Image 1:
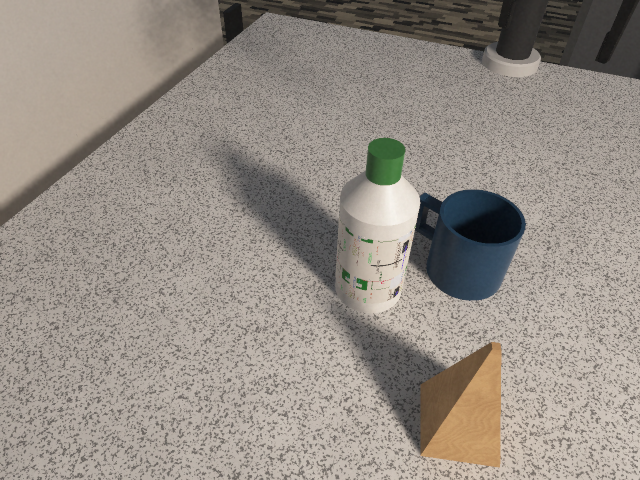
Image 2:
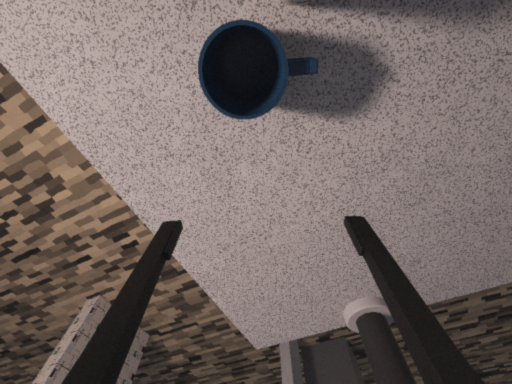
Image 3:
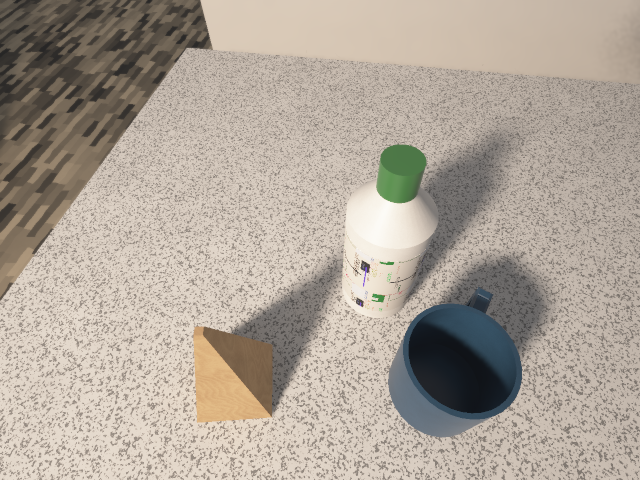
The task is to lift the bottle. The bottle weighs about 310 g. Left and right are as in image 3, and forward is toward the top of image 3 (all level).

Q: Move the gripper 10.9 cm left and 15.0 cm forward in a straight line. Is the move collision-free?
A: Yes
